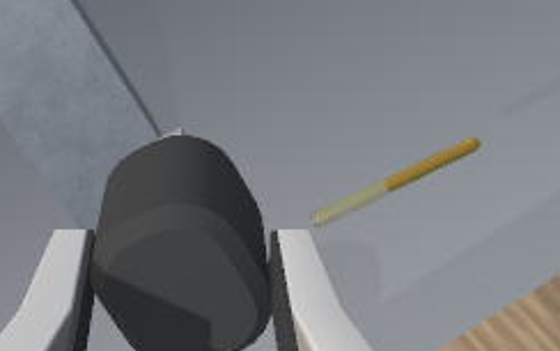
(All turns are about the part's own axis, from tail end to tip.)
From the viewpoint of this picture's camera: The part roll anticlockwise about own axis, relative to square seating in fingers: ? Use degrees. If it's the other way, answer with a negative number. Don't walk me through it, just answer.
29
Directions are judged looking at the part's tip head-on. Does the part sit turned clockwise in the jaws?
yes
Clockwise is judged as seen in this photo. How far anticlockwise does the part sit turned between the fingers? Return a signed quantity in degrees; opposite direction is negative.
29
